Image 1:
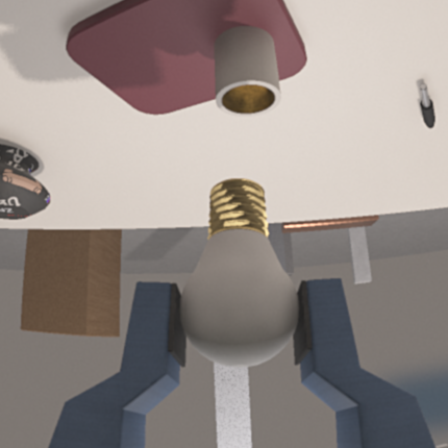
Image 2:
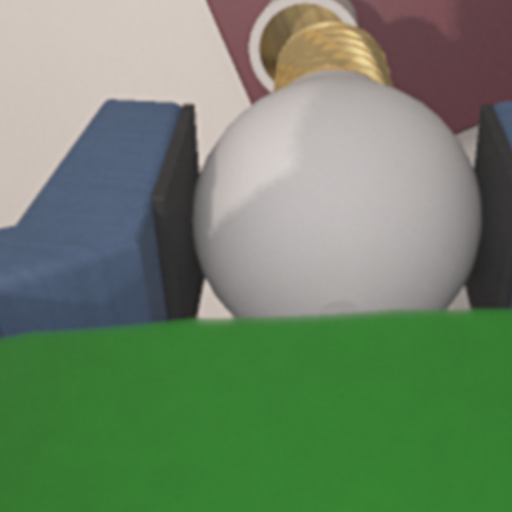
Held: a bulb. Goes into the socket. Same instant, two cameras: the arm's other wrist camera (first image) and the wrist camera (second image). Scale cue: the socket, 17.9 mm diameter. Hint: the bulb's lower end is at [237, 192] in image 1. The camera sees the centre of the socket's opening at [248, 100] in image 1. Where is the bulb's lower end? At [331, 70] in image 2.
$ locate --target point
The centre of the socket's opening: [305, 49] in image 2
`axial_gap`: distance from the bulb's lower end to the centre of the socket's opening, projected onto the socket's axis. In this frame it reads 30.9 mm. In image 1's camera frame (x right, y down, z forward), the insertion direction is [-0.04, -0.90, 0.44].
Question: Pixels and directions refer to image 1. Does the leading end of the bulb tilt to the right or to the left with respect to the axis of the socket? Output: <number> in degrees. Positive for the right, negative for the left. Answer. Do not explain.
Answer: 1
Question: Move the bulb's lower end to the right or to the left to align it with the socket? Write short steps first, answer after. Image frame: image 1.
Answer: Leading end at [237, 192], socket at [248, 100]
Gap along the axis ≈ 30.9 mm
Pushed straight in, it lands at [232, 105]
Its miss has a component of 16.3 px to the left
Scale that way ≈ 3.03 px/mm
Offset = 16.3 / 3.03 = 5.4 mm
Final answer: right
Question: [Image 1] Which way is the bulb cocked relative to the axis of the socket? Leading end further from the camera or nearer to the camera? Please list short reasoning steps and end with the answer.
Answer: If it were straight, the bulb would be seen about 70° from end-on
It's seen about 56° from end-on
Its tail end leans 70 - 56 = 14° nearer to the camera, so its leading end points further from the camera
Final answer: further
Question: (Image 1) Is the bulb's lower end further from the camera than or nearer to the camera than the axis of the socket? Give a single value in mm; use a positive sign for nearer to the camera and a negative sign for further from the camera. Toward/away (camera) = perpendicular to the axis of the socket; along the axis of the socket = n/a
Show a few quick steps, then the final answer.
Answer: Leading end at [237, 192], socket at [248, 100]
Gap along the axis ≈ 30.9 mm
Pushed straight in, it lands at [232, 105]
Its miss has a component of 4.0 px further from the camera
Scale that way ≈ 1.63 px/mm
Offset = 4.0 / 1.63 = 2.5 mm
Final answer: -2.5
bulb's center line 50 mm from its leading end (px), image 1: [240, 362]
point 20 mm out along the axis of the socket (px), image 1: [252, 155]
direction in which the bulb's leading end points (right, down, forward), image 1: [0.00, -0.77, 0.64]
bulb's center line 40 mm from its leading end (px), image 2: [337, 242]
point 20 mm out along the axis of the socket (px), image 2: [299, 71]
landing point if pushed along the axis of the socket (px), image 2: [333, 36]
